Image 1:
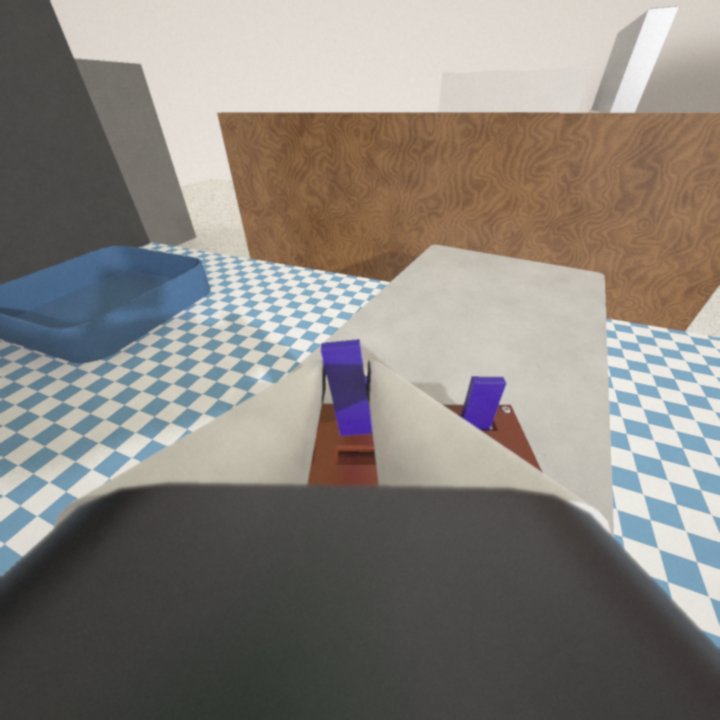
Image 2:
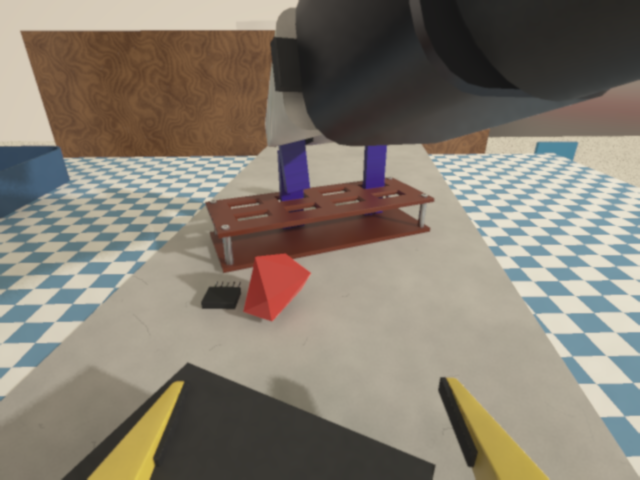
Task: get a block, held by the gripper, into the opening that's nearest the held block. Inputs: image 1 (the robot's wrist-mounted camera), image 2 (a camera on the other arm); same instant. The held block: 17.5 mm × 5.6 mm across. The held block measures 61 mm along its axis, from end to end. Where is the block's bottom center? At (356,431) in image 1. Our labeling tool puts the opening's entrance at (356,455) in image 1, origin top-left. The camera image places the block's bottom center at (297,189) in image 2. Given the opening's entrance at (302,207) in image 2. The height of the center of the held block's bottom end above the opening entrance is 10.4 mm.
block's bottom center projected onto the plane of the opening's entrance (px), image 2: (298,203)
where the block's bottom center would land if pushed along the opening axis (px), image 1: (356,442)
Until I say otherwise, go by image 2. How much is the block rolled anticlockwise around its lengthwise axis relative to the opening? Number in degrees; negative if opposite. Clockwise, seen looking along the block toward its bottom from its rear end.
2
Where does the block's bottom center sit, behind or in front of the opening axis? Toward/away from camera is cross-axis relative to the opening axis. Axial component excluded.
behind
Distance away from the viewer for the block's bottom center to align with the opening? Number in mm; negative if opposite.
-7.9
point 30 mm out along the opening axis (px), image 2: (301,165)
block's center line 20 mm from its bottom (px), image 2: (294,162)
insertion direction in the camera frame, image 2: [0.00, 0.90, 0.44]
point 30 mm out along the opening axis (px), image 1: (355,419)
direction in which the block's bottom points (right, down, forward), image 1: [0.11, 0.77, 0.63]
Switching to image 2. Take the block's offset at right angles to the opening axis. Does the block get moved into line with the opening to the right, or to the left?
right
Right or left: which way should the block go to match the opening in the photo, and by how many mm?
Right, 3.0 mm
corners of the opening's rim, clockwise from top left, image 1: (338,447), (376,447), (376,463), (336,462)
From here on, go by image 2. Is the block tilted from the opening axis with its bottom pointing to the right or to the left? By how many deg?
right, 5 degrees
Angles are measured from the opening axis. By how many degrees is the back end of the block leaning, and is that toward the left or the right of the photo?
5°, toward the left.
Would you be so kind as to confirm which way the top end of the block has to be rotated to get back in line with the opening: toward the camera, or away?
Away
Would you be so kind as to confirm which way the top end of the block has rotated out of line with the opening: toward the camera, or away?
Toward
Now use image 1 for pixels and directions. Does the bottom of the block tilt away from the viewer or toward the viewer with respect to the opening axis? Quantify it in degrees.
0 degrees
